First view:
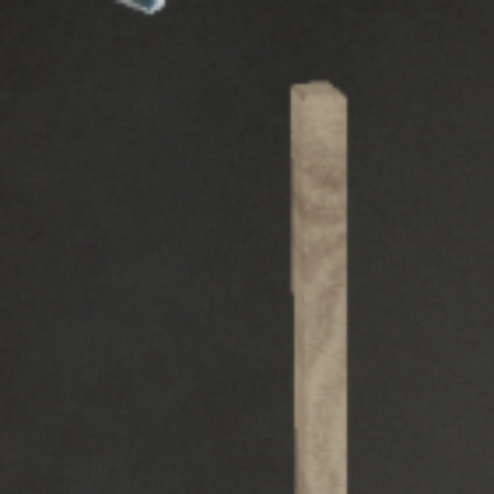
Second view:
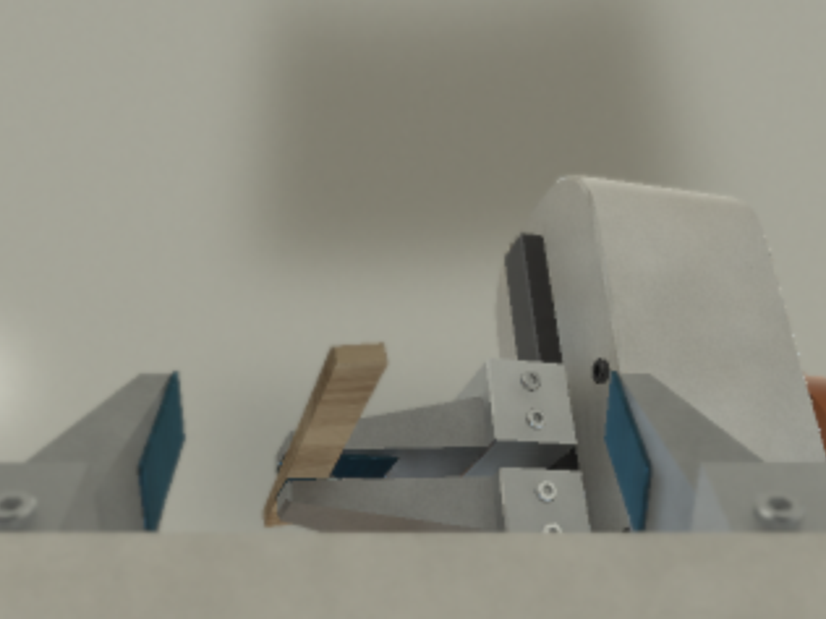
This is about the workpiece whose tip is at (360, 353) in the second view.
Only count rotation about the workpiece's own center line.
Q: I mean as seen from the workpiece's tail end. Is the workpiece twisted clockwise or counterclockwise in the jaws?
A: clockwise

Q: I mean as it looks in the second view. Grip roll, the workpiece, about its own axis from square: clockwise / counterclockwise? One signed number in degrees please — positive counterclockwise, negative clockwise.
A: 8
